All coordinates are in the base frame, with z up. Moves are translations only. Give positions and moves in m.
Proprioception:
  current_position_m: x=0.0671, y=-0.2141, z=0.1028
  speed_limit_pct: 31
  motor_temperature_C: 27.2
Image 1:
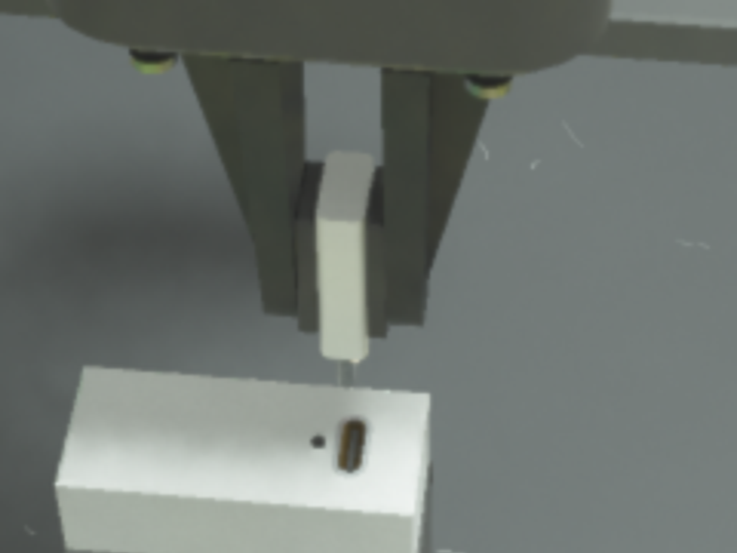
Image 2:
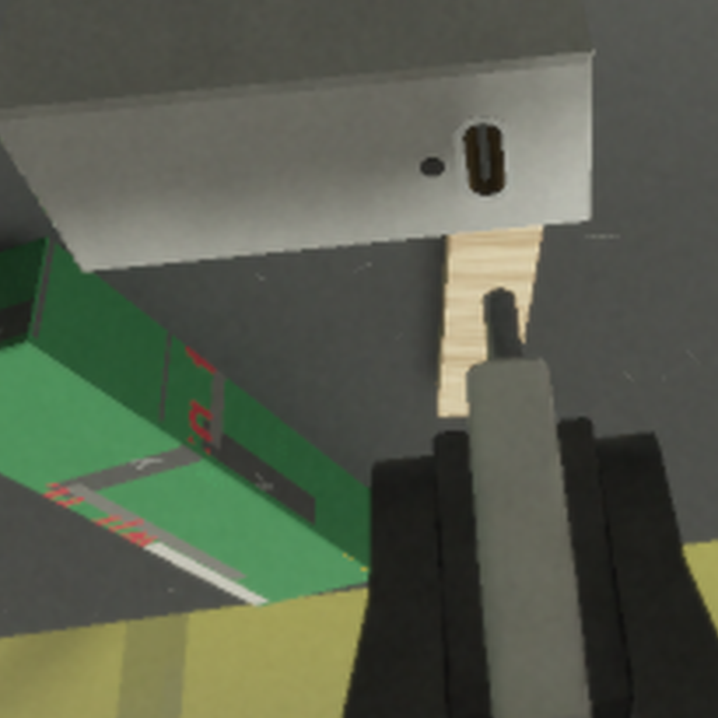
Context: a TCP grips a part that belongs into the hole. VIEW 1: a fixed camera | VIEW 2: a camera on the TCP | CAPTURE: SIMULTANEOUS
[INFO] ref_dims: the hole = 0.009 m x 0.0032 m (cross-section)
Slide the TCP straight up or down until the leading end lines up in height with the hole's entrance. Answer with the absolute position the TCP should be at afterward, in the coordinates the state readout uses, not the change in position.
x=0.0671, y=-0.2141, z=0.0870
